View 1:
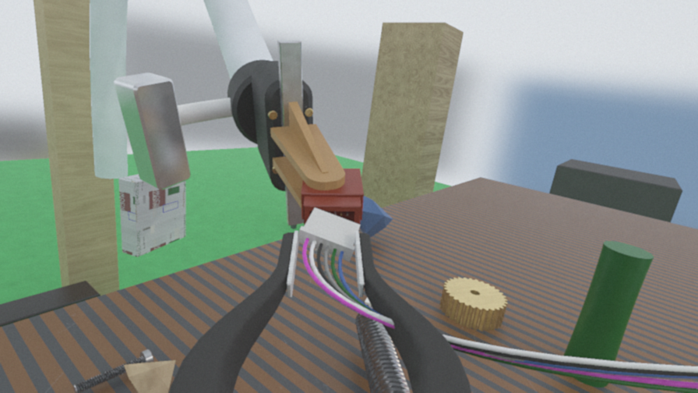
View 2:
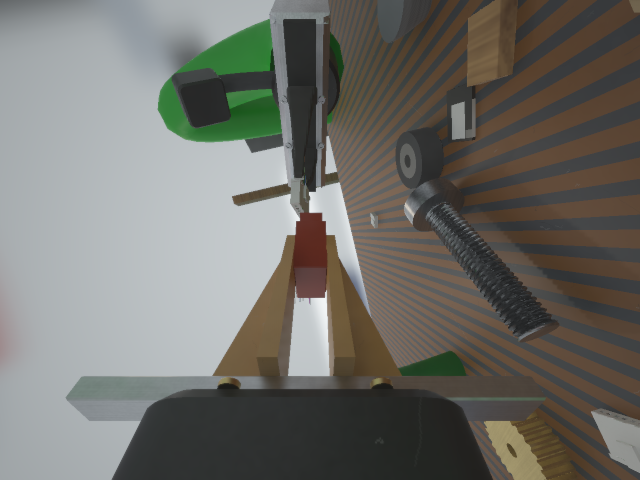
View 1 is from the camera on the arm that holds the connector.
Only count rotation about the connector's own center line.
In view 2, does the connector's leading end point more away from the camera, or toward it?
toward
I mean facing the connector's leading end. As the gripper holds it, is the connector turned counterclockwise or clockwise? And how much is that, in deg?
counterclockwise, 14°
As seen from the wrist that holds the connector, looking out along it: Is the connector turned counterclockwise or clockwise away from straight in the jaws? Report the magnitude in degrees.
clockwise, 14°
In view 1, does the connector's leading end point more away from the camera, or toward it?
away
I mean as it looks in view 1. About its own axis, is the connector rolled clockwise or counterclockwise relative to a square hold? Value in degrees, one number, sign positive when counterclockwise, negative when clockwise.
-14
